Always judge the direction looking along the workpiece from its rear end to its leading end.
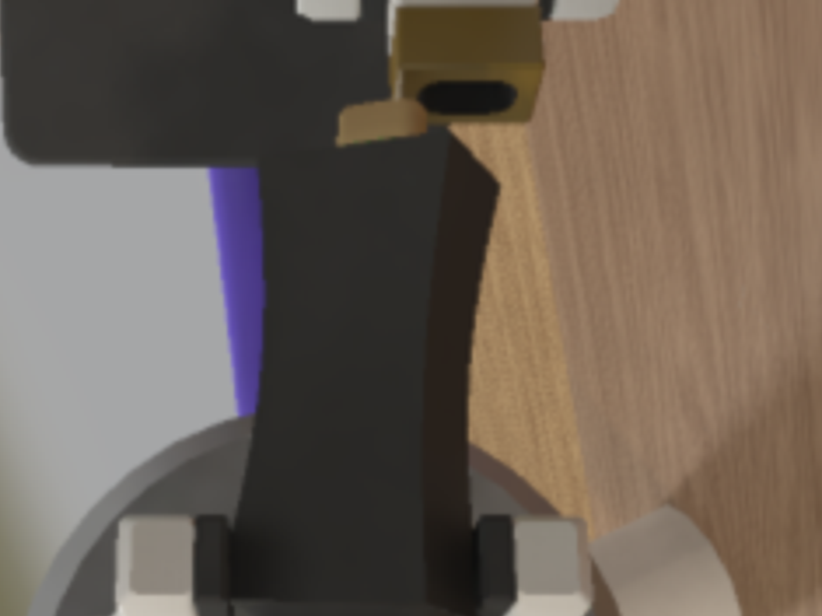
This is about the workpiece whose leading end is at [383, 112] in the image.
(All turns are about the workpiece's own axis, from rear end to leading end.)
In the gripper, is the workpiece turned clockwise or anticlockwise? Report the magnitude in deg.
anticlockwise, 28.0 deg
